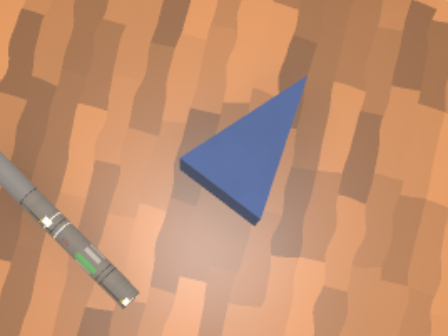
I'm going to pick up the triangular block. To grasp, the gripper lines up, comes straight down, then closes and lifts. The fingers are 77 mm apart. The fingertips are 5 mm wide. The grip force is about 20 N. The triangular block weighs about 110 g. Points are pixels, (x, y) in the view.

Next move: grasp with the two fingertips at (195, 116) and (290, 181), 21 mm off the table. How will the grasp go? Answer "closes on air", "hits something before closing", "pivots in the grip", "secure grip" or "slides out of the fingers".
secure grip
